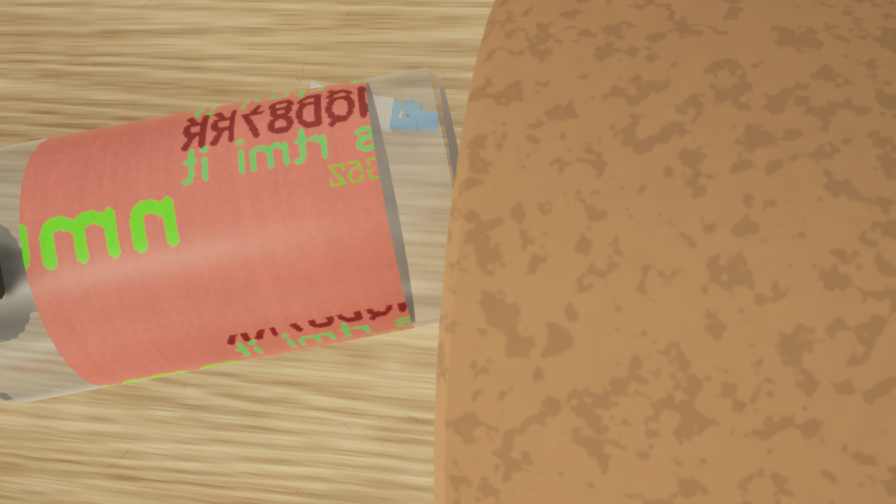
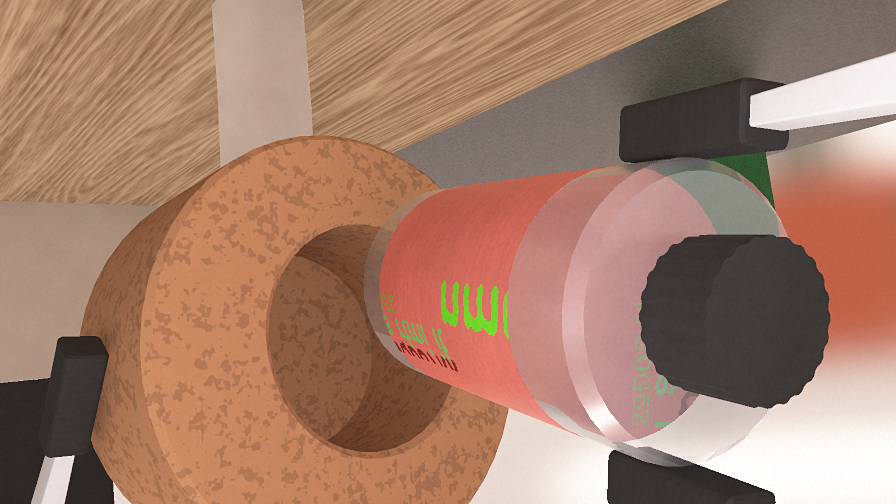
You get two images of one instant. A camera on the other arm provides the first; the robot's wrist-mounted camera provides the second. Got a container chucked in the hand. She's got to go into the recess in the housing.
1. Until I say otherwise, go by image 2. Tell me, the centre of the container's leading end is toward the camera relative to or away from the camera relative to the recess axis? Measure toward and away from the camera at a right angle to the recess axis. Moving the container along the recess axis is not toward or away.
Away

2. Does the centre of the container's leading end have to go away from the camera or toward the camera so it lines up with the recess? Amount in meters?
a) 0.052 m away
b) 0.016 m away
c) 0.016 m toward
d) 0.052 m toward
c

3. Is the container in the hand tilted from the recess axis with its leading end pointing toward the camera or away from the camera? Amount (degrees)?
Away, 17°

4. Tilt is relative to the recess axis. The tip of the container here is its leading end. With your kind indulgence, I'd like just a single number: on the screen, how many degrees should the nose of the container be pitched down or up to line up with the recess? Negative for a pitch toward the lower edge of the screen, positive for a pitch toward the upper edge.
-10°

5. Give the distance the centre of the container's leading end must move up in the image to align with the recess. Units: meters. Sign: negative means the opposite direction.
-0.008

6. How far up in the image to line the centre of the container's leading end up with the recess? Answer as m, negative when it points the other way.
-0.008

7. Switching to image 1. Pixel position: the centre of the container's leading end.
(460, 191)

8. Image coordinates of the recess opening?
(509, 277)

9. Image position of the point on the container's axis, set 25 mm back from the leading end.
(320, 217)

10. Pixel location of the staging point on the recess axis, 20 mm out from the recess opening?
(389, 268)

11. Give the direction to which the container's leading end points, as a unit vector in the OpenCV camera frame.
[0.98, -0.19, 0.01]

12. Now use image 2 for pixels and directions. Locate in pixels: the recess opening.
(375, 334)

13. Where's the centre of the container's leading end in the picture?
(449, 282)

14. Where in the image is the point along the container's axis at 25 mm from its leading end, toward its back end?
(501, 288)

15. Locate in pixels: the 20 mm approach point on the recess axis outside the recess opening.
(429, 323)

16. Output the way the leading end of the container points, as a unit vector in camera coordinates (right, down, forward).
[-0.43, -0.02, 0.90]

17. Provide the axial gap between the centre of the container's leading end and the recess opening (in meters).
0.011 m

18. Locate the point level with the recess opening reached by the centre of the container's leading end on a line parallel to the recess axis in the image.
(419, 289)

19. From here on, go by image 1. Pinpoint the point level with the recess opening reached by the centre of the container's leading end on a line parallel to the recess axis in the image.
(524, 194)

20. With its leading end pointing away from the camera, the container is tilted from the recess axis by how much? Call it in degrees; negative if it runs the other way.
13

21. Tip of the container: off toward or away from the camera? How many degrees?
Away, 13°

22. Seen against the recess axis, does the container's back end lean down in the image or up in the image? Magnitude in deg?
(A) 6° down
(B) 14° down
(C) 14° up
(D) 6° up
B
